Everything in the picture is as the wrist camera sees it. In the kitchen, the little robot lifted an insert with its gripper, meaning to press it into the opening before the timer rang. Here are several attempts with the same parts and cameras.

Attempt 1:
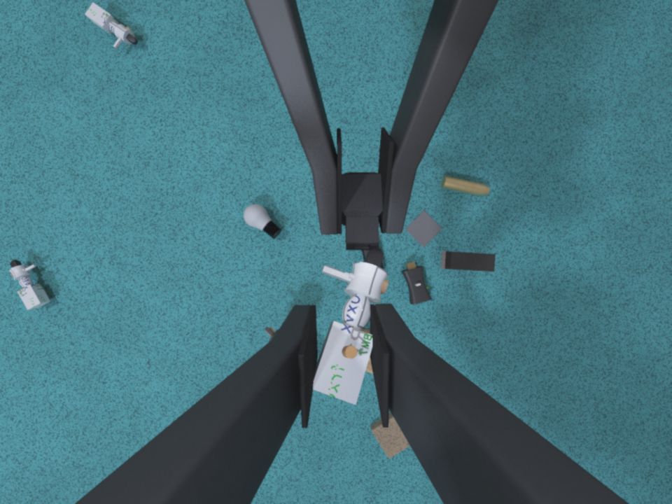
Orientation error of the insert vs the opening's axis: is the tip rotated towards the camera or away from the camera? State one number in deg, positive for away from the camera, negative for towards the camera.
10
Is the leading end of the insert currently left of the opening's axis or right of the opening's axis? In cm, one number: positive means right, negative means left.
0.6
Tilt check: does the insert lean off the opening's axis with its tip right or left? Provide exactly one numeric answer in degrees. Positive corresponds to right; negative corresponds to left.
19
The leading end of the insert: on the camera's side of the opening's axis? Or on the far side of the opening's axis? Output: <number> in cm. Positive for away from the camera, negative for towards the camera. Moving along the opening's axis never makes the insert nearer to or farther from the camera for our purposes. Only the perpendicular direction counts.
0.1
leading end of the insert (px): (376, 249)
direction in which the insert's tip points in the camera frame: [0.32, -0.89, 0.33]

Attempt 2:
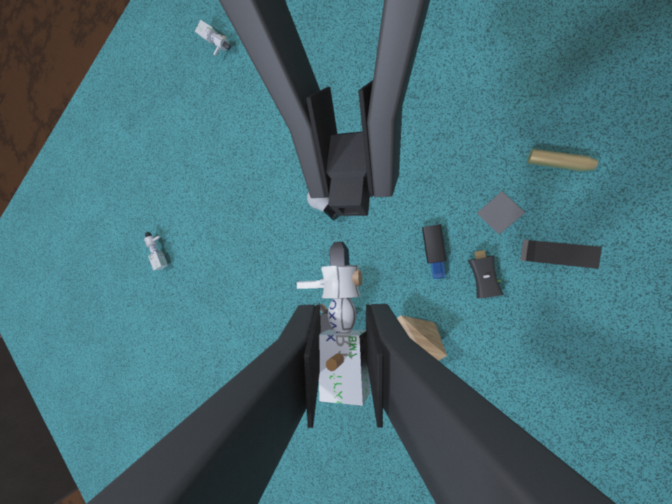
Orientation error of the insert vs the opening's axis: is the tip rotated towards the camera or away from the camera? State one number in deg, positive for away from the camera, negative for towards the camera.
-5
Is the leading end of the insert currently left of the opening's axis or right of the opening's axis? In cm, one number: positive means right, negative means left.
-0.2
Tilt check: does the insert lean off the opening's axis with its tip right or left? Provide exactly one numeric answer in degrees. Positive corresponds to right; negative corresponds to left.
-9
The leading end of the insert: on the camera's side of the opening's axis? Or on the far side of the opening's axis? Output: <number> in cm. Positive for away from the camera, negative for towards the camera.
0.0
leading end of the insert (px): (338, 242)
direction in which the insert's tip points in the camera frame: [-0.04, -0.99, 0.10]

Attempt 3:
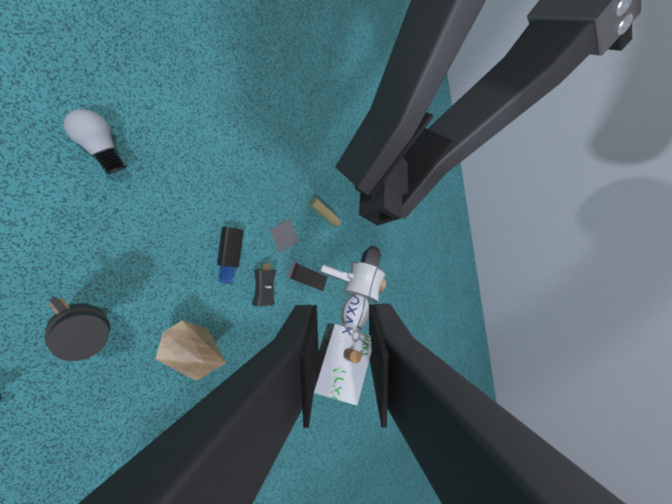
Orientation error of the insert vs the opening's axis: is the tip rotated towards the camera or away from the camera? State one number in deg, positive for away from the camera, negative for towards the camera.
0
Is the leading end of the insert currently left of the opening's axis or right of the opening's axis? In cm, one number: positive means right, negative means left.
-0.2
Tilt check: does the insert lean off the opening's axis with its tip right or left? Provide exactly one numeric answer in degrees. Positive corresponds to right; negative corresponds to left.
13
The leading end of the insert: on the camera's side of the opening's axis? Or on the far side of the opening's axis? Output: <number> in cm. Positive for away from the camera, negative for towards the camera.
0.1
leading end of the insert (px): (373, 247)
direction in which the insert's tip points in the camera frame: [0.30, -0.91, 0.29]

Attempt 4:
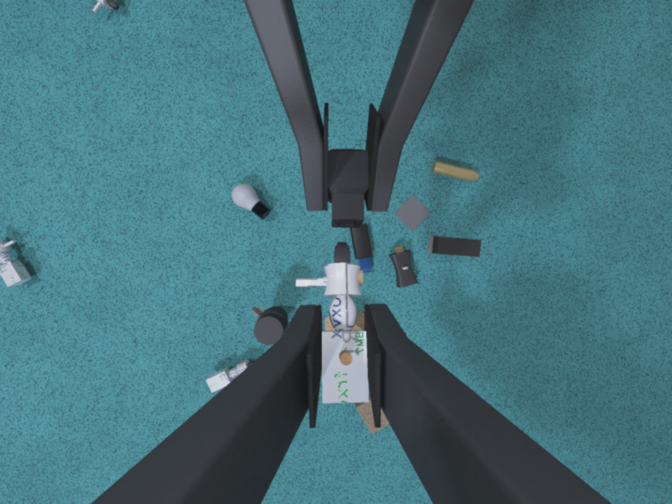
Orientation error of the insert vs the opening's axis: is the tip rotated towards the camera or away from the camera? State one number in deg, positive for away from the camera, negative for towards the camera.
3
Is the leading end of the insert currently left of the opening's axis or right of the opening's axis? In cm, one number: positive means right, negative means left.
-0.2
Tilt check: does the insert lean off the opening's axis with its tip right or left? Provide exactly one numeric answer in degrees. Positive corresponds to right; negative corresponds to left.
-1
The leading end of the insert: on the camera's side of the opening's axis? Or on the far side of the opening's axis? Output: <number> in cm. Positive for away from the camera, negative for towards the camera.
-0.3
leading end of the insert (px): (341, 242)
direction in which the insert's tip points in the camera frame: [-0.01, -0.97, 0.23]

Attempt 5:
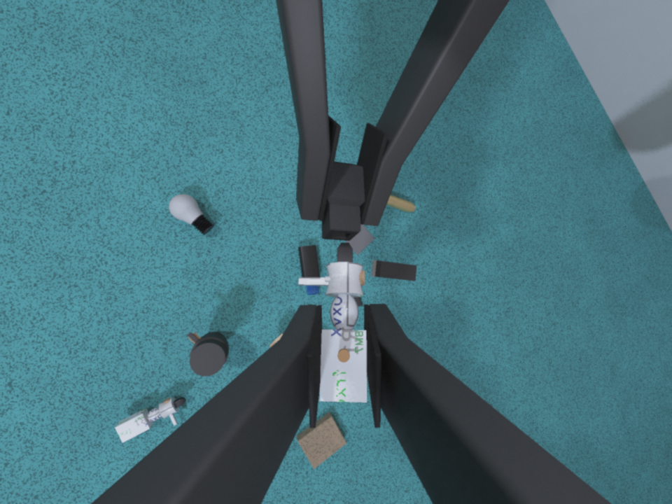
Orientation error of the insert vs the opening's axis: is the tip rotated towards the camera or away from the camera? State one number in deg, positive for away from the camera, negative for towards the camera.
1
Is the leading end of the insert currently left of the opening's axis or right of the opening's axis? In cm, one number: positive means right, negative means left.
0.1
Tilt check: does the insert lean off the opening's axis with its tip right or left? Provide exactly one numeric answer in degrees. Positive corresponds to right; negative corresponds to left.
3
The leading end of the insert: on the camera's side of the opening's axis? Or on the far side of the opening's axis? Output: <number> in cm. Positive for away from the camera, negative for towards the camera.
0.0
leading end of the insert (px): (344, 243)
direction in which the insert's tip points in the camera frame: [0.02, -0.96, 0.28]

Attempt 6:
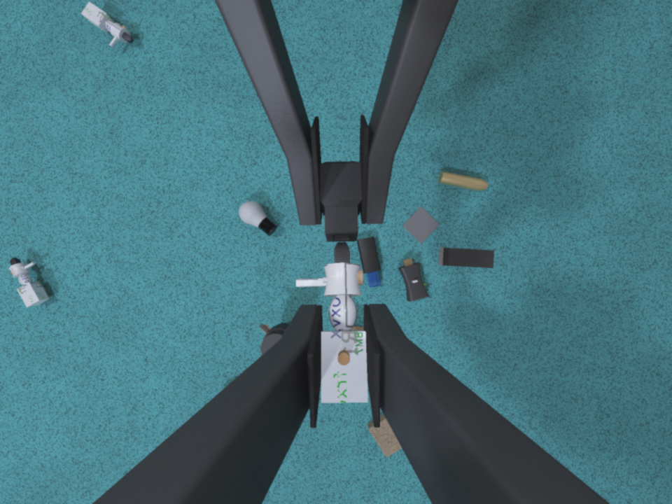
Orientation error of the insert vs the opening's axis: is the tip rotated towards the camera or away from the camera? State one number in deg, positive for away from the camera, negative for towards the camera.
0
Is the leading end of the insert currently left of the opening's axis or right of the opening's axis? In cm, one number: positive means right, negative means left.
0.0
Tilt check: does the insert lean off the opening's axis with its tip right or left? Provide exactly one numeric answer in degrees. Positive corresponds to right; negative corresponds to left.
0
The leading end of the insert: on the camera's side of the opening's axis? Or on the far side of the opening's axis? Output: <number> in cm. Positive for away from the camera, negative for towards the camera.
0.0
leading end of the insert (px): (341, 242)
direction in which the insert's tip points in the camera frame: [-0.01, -0.97, 0.23]

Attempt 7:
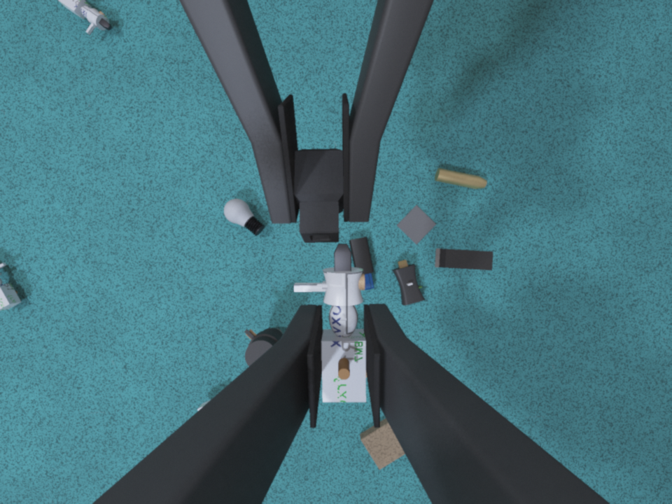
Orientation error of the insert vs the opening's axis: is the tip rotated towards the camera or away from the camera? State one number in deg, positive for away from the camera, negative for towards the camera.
-19
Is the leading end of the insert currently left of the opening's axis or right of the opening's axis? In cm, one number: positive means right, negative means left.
0.7
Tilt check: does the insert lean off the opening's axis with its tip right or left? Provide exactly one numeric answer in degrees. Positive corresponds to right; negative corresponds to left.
0
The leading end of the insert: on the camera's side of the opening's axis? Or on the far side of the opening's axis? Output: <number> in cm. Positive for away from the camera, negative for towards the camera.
0.5
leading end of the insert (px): (342, 243)
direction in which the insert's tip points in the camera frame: [-0.01, -0.99, -0.11]

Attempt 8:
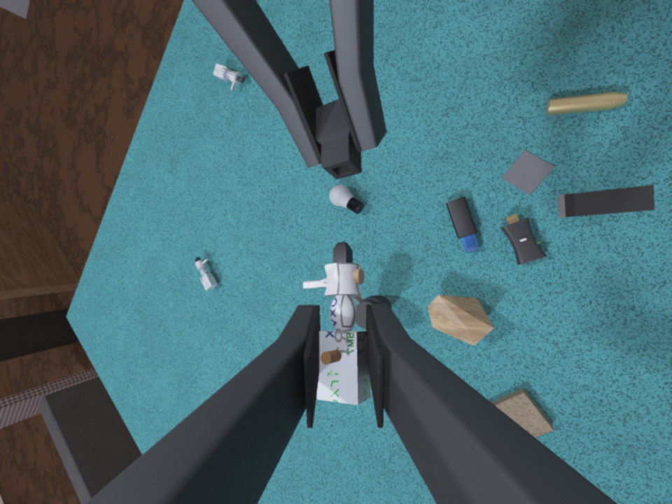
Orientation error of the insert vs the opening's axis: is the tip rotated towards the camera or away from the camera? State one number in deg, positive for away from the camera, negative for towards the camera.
0
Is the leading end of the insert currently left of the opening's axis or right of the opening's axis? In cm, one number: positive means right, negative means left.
0.0
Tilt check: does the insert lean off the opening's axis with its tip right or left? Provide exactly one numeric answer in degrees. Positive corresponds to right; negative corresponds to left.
0
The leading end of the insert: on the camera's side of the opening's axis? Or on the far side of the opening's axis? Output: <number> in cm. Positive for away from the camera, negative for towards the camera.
0.0
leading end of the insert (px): (342, 242)
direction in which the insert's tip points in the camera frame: [0.00, -0.97, 0.23]
